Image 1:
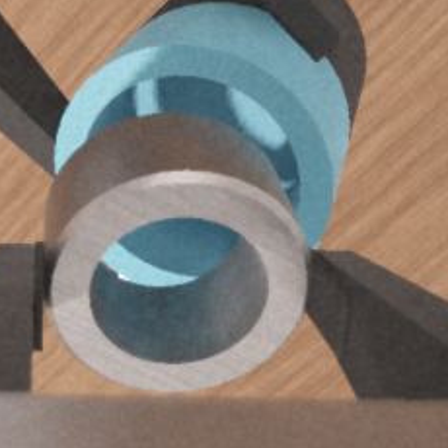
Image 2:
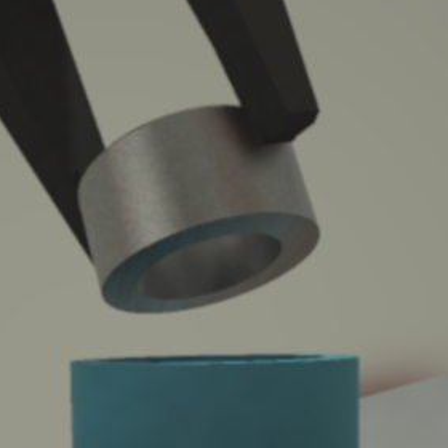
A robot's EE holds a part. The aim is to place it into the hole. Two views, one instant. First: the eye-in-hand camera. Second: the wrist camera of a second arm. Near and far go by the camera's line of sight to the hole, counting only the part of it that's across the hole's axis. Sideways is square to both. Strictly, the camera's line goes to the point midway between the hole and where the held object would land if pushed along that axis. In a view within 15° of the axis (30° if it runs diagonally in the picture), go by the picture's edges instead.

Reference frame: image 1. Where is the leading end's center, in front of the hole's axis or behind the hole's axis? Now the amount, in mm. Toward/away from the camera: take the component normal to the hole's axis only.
0 mm

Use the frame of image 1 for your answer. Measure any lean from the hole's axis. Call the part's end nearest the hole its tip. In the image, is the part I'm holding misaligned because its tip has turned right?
No
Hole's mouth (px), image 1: (186,180)
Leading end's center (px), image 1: (163,221)
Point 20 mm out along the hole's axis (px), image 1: (149,245)
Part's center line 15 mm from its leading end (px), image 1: (176,285)
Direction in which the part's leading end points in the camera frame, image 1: [0.01, -0.47, 0.88]
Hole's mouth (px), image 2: (210,358)
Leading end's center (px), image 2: (209,269)
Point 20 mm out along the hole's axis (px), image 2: (208,220)
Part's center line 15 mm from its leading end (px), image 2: (184,178)
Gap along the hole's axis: 13 mm
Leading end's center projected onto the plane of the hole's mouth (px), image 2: (210,358)
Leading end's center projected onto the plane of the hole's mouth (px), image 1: (186,180)
